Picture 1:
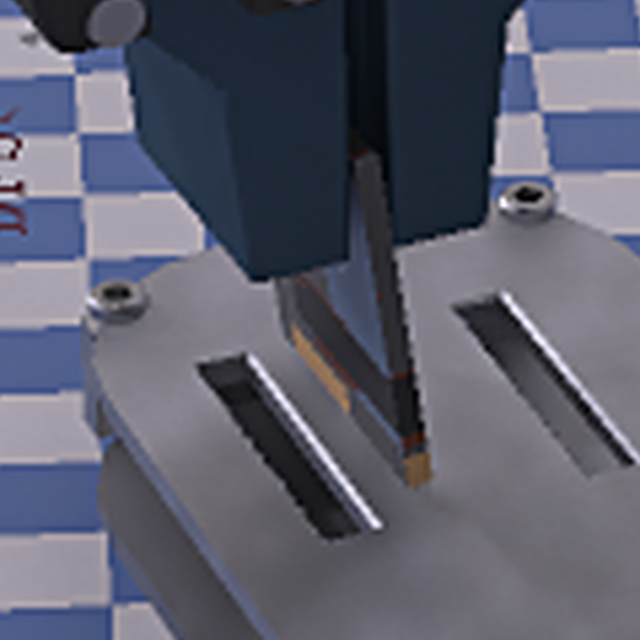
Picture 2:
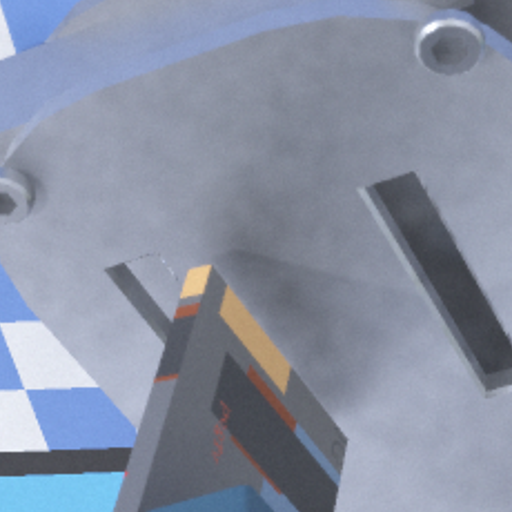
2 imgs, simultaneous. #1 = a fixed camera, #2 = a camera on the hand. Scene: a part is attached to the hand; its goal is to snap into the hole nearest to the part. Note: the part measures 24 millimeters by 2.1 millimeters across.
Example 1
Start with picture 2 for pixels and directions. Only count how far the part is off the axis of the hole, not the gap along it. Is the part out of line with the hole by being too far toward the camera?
Yes

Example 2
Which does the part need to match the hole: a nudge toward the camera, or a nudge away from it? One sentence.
It needs a nudge away from the camera.

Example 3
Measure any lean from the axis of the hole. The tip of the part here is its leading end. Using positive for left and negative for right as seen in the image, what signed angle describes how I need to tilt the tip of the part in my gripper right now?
6°

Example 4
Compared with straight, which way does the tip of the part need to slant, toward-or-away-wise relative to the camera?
Away from the camera

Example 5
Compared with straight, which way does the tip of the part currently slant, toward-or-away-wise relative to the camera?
Toward the camera

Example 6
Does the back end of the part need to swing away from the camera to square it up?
No

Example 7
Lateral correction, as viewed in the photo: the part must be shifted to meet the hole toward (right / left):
Left
